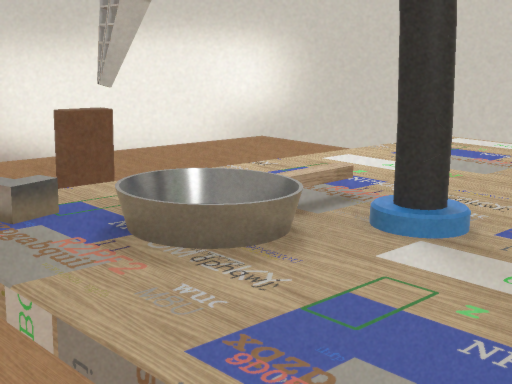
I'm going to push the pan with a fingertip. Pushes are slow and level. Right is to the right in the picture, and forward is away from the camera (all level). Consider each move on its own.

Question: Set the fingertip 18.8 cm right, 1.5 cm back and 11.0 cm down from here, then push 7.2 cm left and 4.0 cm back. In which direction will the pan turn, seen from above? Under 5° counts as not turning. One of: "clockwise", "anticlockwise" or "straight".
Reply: straight

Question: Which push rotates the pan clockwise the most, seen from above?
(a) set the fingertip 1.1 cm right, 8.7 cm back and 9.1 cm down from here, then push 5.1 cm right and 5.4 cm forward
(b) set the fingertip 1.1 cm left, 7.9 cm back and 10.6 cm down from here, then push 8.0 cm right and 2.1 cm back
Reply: (a)

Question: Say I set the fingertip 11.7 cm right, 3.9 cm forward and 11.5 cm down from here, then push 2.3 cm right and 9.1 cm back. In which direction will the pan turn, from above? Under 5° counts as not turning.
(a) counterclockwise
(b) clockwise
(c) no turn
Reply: b

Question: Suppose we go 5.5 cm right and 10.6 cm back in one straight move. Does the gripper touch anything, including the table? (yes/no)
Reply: no

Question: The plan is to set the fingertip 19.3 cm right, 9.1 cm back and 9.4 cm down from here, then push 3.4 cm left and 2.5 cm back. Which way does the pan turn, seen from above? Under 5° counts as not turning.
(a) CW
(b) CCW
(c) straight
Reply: a

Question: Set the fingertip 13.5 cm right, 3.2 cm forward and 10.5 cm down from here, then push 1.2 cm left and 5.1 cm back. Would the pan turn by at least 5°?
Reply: No.

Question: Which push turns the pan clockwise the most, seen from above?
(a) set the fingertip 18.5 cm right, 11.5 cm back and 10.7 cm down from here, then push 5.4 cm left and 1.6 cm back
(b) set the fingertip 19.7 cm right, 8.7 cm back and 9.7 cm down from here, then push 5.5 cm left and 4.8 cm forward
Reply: (a)
